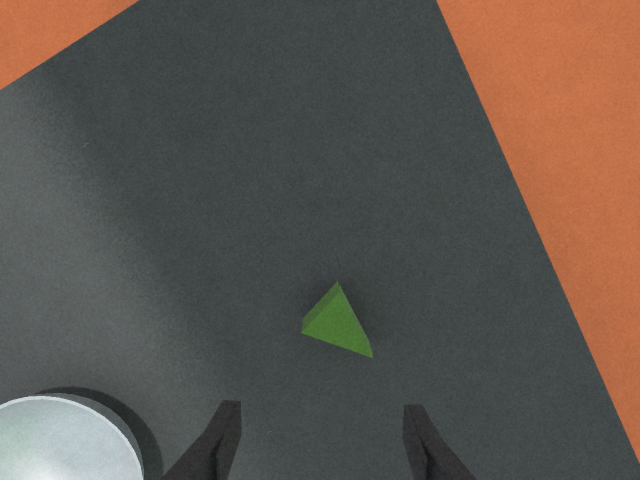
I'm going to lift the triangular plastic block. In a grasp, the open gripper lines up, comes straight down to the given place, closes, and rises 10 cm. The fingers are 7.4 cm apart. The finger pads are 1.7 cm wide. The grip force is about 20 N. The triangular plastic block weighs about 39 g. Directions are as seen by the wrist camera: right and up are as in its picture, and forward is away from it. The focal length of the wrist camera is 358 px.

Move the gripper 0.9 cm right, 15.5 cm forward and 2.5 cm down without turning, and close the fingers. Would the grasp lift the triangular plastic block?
No

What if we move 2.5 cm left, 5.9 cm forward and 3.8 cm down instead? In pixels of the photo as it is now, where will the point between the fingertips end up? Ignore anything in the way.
[280, 433]

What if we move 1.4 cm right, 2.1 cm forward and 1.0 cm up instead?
[349, 379]

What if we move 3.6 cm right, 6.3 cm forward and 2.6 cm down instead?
[378, 410]

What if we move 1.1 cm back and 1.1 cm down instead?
[322, 456]

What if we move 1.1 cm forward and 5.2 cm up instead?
[321, 300]

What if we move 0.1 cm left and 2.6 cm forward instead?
[318, 394]

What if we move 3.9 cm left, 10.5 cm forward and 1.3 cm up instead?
[268, 332]

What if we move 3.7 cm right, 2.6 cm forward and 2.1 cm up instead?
[390, 354]
